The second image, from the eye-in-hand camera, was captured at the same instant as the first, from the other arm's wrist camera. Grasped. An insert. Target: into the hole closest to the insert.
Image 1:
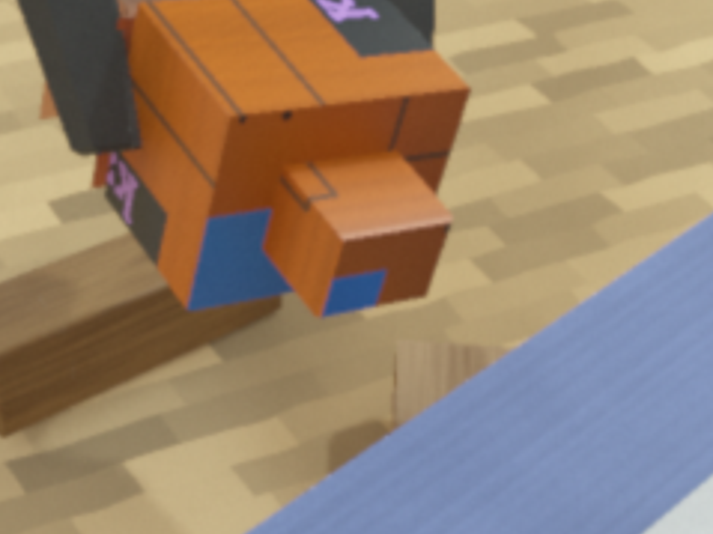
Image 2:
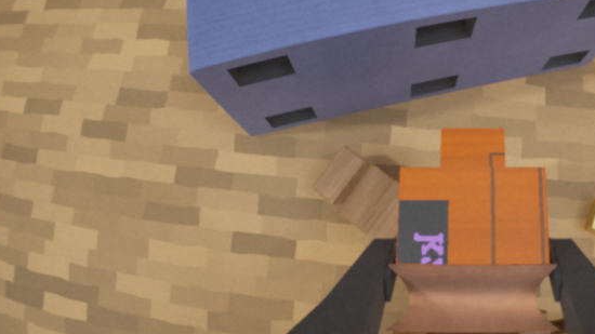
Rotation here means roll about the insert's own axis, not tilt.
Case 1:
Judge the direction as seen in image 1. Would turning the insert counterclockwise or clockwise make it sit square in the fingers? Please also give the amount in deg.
0°
